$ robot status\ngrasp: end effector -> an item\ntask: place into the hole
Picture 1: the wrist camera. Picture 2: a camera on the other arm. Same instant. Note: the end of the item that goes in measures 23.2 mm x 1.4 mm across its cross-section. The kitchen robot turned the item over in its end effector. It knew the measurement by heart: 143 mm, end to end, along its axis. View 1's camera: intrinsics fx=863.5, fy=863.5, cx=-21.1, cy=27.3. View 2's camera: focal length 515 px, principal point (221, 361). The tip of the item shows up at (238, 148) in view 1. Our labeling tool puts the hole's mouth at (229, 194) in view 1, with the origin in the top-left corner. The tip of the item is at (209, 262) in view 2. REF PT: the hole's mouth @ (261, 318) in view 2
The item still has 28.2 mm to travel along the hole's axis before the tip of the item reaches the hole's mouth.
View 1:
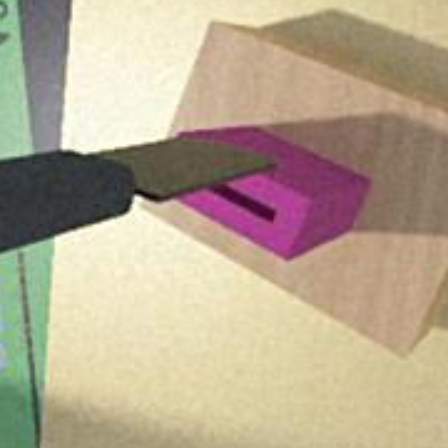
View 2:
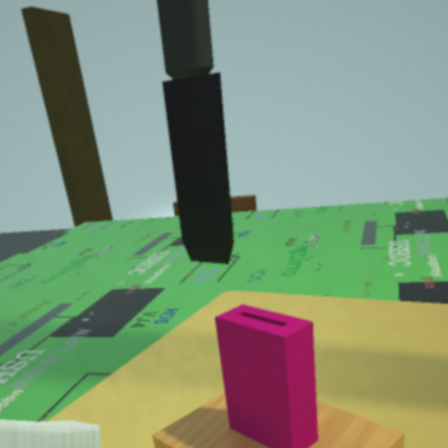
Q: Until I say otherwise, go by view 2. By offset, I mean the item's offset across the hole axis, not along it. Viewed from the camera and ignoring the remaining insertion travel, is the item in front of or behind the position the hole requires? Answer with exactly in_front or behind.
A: in_front

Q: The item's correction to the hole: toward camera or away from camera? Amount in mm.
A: Away from camera, 7.2 mm.

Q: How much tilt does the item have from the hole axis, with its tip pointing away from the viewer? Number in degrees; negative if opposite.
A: -1

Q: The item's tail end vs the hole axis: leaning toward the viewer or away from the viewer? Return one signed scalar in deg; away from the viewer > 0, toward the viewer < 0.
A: 1

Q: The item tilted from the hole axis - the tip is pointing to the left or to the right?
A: left

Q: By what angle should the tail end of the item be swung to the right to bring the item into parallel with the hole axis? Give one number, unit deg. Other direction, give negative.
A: -2

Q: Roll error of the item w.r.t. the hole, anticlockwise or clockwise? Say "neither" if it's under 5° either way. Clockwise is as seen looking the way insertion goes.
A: anticlockwise

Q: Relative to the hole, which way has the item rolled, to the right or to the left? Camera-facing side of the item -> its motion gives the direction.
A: right
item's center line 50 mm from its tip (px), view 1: (132, 173)
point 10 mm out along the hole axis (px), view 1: (214, 197)
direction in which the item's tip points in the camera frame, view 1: [0.62, 0.02, 0.78]
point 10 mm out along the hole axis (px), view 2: (259, 295)
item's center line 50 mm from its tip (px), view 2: (194, 116)
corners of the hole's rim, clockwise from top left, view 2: (237, 314), (242, 311), (288, 323), (282, 326)
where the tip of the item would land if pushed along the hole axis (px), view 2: (218, 330)
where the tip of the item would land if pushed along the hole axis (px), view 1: (280, 142)
